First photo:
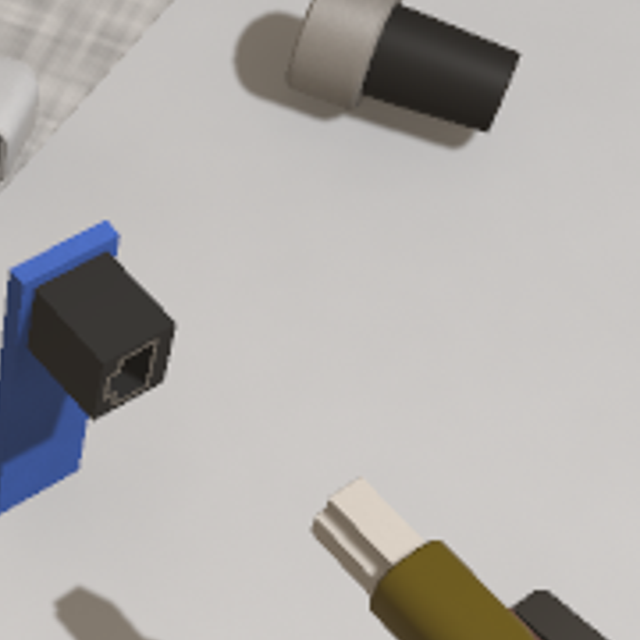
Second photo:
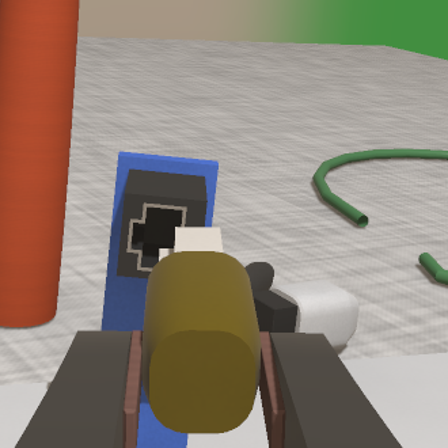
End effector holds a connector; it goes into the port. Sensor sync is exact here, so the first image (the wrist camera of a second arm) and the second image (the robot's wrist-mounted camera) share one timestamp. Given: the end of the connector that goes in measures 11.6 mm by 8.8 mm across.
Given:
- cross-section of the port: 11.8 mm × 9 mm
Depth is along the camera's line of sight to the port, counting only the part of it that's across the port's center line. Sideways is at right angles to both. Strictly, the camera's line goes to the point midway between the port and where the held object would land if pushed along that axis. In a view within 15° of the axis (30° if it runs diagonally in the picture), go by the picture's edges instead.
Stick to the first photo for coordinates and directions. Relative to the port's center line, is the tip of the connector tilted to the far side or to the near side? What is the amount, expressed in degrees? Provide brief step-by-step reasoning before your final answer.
If it were straight, the connector would be seen about 72° from end-on
It's seen about 72° from end-on
Its tail end leans 72 - 72 = 0°
So: 0 deg

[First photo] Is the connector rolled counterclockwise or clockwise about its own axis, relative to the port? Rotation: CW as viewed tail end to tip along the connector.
counterclockwise

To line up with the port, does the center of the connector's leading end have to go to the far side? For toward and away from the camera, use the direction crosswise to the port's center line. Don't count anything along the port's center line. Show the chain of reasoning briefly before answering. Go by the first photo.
The first photo: tip at [338, 505], port at [134, 373]
The second photo: tip at [196, 264], port at [161, 238]
Let g be the gap along the axis, d the offset away from the first photo's camera, and s the offset to the right in the first photo
s ≈ 9.4 mm
In the first photo it looks 37.0 mm out along the axis: 0.91 g + 0.42 d - 0.01 s = 37.0
In the second photo it looks 3.6 mm out along the axis: 0.3 g + 0.84 d - 0.45 s = 3.6
Solving: g = 43.7 mm, d = -6.3 mm
So: yes

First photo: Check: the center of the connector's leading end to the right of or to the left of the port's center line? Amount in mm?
right, 9.4 mm
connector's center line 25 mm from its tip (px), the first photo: [448, 620]
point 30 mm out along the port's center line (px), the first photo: [247, 495]
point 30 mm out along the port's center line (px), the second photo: [158, 294]
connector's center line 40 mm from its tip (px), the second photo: [202, 381]
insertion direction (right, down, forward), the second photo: [-0.03, -0.15, 0.99]
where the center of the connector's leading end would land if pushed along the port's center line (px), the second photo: [193, 189]
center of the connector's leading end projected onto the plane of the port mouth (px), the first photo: [164, 323]
